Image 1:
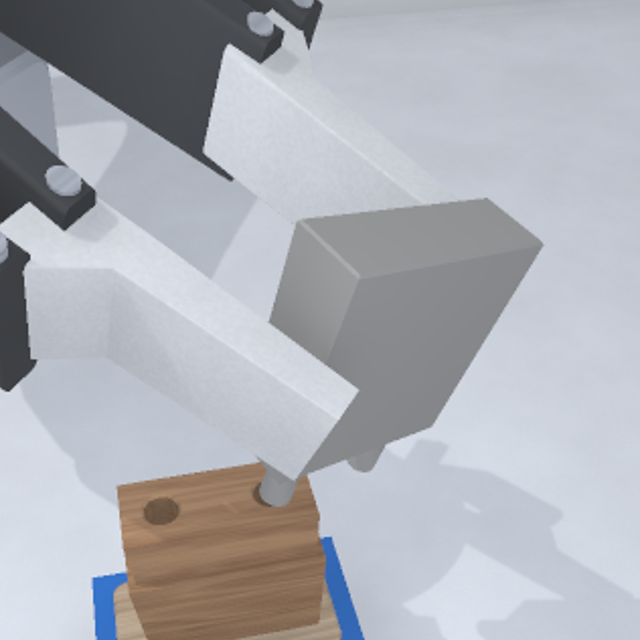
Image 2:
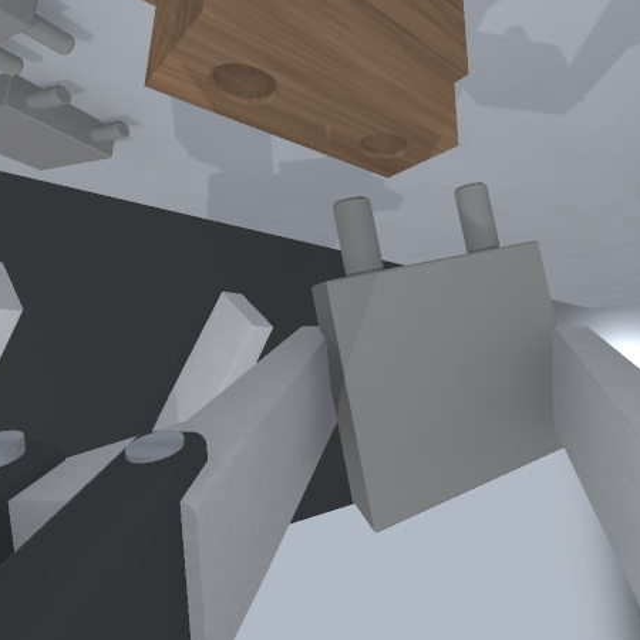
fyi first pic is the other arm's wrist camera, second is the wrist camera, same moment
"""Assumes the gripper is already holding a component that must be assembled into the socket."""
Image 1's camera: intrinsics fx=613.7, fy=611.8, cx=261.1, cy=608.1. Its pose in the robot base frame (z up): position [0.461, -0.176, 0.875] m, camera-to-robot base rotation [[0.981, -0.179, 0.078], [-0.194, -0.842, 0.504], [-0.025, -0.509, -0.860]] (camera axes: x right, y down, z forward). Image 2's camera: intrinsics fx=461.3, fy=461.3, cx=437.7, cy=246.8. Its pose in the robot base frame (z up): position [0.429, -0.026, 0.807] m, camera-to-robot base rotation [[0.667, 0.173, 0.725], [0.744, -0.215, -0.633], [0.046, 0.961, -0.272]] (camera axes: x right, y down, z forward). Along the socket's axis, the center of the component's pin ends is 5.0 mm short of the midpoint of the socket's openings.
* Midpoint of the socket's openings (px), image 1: (216, 500)
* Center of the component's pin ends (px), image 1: (318, 478)
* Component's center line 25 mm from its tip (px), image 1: (360, 388)
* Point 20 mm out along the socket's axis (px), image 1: (207, 435)
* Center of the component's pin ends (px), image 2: (413, 192)
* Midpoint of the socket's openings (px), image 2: (323, 120)
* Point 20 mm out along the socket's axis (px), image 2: (320, 240)
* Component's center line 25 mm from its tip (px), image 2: (440, 318)
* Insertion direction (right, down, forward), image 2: [-0.05, -0.96, 0.27]
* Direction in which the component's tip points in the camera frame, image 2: [-0.20, -0.98, 0.06]
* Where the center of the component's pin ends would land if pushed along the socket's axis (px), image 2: (413, 169)
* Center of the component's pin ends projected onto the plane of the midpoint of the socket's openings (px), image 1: (317, 493)

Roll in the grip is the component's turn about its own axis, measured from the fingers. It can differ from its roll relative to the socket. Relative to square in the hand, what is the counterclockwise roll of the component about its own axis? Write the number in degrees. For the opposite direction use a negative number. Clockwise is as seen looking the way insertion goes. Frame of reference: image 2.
-26

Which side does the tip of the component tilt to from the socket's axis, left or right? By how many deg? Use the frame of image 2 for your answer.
11 deg left

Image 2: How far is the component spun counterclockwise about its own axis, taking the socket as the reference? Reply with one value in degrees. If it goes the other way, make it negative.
25

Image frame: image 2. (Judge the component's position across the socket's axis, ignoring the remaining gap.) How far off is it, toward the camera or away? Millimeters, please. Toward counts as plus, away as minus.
-18 mm

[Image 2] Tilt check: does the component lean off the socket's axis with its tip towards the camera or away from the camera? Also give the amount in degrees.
11 deg towards
